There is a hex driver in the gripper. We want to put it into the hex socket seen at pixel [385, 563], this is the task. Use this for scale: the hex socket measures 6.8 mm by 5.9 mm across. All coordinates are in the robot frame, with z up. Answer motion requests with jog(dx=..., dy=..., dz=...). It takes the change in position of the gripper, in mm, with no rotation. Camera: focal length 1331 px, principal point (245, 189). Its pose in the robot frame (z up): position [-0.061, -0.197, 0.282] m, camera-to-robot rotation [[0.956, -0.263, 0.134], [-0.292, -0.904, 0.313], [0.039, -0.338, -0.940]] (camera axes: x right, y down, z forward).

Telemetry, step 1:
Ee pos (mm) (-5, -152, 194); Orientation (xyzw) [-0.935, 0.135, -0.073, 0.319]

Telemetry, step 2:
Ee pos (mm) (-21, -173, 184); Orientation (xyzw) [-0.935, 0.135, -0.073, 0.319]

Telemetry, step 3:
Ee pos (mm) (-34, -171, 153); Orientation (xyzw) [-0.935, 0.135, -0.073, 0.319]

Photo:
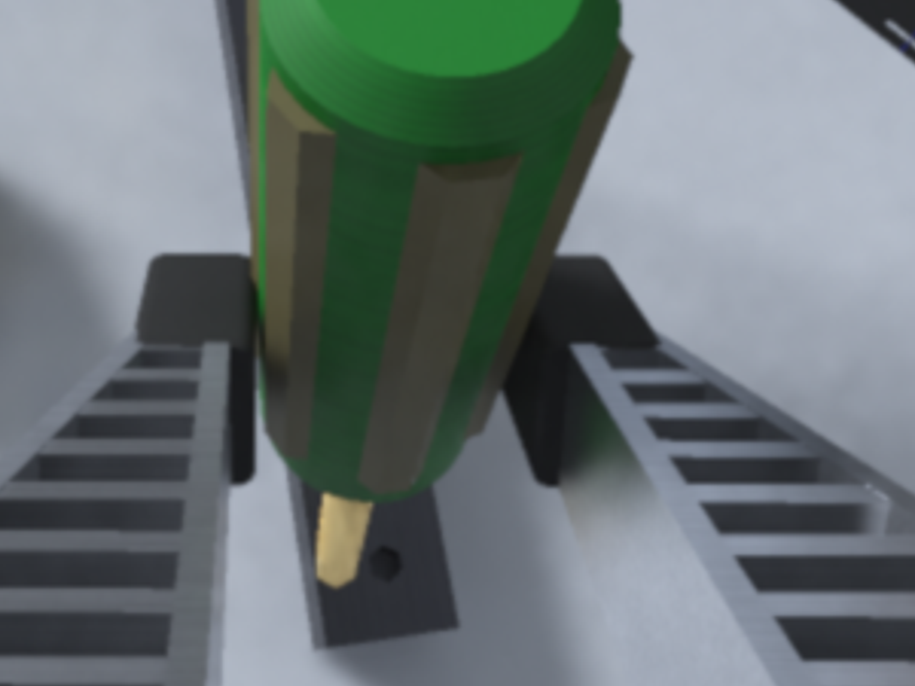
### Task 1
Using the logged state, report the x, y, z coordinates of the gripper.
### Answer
(-34, -171, 153)
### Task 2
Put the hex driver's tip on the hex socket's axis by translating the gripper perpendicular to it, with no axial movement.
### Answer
jog(dx=14, dy=-1, dz=0)
